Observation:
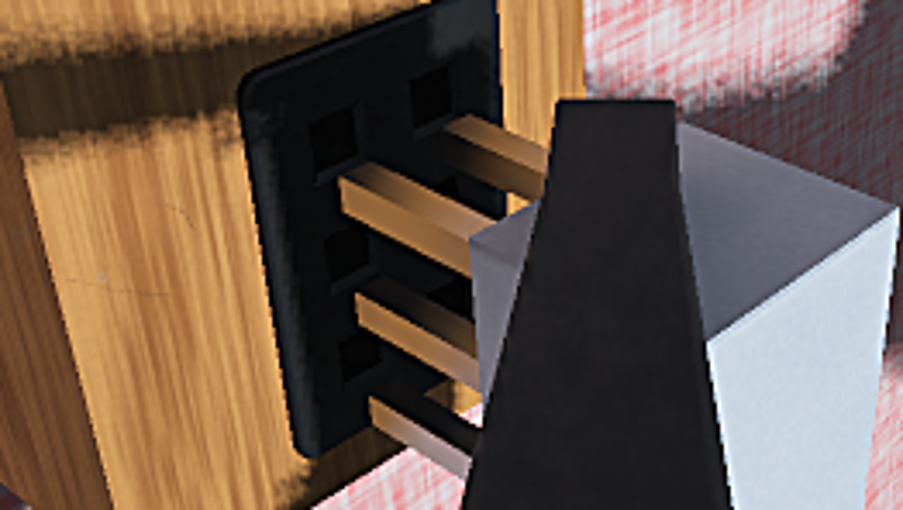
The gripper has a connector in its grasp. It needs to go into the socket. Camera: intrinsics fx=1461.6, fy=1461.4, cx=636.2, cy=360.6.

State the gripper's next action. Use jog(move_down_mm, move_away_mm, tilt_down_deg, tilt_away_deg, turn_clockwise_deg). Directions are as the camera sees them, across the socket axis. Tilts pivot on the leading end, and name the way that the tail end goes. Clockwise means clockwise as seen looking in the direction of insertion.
jog(-2.8, 1.9, 0, 0, 1)
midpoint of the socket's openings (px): (400, 230)
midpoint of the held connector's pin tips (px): (419, 273)
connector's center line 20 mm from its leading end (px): (572, 354)
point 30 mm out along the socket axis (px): (628, 347)
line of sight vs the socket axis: 48 degrees
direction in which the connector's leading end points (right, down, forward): [-0.76, -0.39, 0.53]
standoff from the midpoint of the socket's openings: 6.4 mm
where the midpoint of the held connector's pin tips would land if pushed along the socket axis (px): (375, 249)
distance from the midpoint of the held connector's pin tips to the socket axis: 3.4 mm
